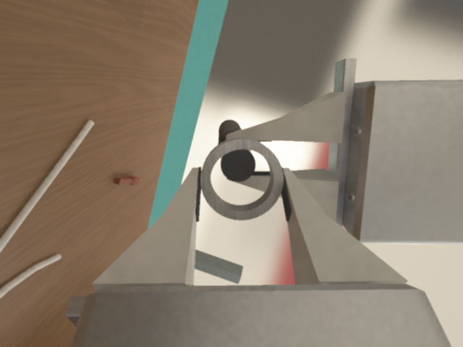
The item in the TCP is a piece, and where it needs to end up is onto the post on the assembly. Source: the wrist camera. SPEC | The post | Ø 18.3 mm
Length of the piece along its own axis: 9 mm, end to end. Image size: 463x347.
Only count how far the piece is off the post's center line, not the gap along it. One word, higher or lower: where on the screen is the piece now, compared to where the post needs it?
lower

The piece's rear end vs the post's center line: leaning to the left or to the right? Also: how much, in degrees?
right, 1°

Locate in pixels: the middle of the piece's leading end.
[240, 176]

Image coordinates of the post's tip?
[238, 164]

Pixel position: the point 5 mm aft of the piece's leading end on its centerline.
[241, 178]

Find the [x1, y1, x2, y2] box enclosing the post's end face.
[220, 147, 255, 181]

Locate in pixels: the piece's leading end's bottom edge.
[240, 213]

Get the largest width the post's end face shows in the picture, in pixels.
35 px

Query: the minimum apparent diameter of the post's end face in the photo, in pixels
34 px

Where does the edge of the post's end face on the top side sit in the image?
[238, 147]

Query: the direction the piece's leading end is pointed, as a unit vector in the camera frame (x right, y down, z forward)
[-0.05, -0.20, 0.98]

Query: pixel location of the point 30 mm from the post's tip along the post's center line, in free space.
[242, 180]

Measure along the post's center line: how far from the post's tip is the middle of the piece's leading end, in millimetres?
Unclear when looking along the axis: roughly 6 to 23 mm. A look from the side would settle it.

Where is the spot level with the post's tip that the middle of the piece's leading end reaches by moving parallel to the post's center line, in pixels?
[238, 166]
